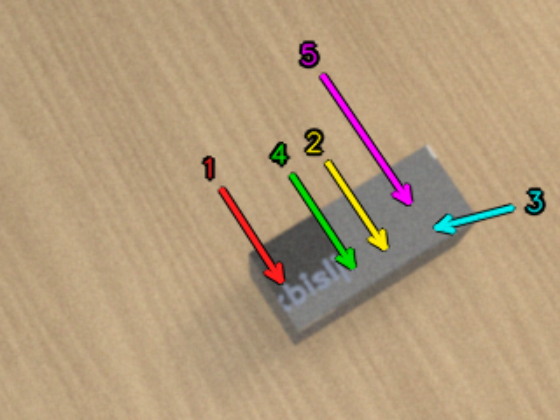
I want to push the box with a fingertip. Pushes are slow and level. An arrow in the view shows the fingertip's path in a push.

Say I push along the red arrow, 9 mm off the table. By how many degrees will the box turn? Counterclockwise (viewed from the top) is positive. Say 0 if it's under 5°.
26
